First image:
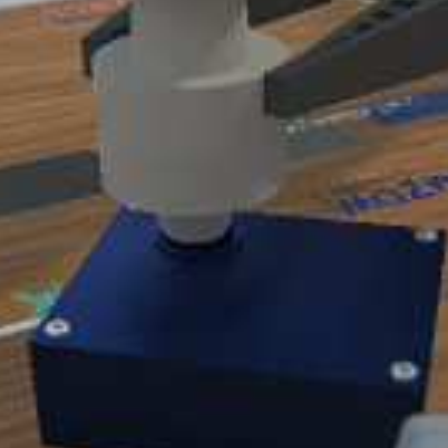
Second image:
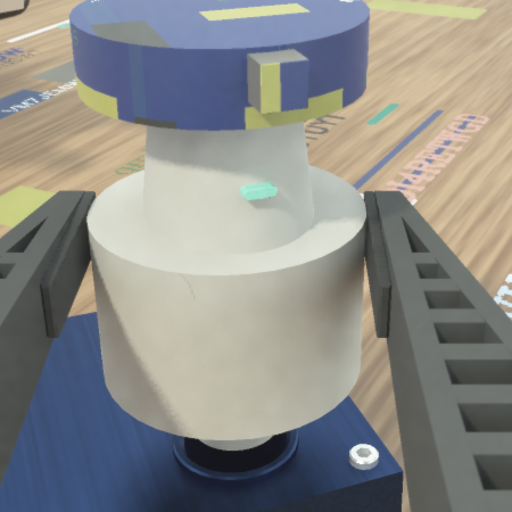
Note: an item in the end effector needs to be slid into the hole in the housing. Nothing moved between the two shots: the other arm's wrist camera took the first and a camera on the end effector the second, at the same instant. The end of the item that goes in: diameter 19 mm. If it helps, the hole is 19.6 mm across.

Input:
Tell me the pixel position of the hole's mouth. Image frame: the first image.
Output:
(198, 232)
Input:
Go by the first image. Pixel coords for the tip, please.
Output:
(194, 228)
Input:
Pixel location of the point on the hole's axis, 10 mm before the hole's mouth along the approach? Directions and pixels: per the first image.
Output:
(197, 197)
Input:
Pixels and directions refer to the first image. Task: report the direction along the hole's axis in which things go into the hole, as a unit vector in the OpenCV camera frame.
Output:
[0.03, 0.79, 0.62]
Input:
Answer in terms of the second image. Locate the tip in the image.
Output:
(235, 421)
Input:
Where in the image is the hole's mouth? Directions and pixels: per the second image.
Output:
(235, 435)
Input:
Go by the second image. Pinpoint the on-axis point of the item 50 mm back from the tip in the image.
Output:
(227, 181)
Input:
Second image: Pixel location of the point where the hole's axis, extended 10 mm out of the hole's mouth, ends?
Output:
(233, 392)
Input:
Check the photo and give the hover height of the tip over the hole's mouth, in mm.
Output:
1.9 mm
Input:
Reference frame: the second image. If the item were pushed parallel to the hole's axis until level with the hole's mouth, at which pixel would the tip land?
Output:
(235, 429)
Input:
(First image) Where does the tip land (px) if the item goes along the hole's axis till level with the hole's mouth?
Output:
(194, 234)
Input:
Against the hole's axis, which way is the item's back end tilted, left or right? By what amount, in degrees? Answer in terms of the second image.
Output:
right, 1°
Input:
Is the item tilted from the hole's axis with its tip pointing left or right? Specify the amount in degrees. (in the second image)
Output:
left, 1°
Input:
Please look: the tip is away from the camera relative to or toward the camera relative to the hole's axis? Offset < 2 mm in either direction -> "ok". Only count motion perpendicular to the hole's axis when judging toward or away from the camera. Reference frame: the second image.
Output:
ok
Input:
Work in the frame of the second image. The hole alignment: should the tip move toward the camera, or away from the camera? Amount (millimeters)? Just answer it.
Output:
toward, 1.6 mm
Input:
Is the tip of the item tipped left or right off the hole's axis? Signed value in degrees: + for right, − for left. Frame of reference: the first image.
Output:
1
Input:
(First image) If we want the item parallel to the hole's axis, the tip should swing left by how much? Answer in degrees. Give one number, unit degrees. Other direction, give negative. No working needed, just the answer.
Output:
1
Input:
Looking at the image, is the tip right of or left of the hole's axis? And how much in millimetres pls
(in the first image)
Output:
left, 0.9 mm
